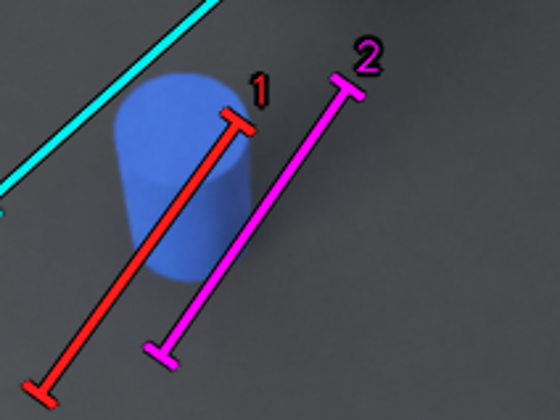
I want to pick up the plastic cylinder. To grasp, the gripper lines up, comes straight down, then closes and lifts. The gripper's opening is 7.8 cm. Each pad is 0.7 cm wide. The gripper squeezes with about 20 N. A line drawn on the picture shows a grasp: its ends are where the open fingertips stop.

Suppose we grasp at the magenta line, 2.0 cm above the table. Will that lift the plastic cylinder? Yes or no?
No
